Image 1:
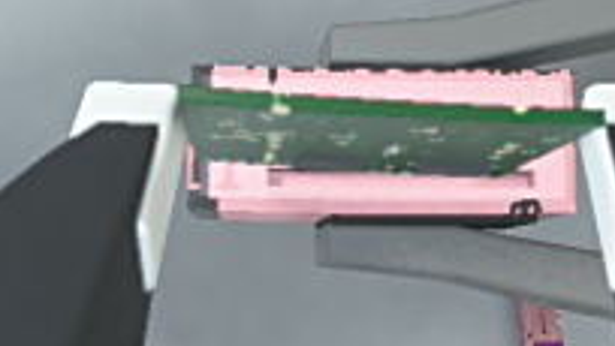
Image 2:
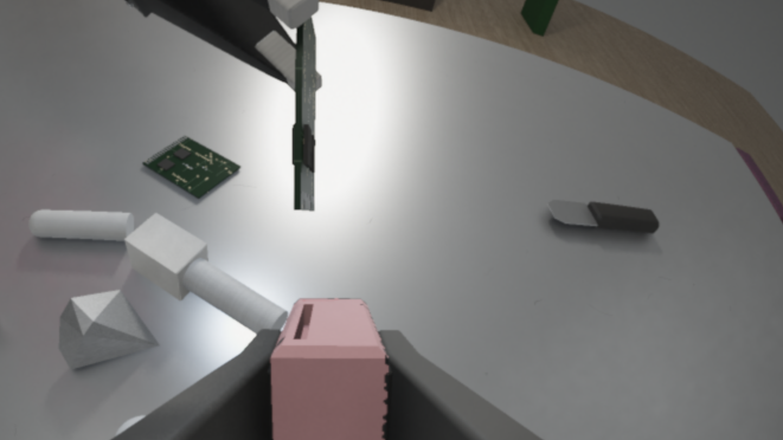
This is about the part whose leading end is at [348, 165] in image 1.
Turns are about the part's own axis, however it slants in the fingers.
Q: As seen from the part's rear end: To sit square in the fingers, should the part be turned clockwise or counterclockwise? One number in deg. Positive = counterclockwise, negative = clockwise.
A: 3

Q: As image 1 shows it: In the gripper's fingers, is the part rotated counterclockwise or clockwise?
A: clockwise
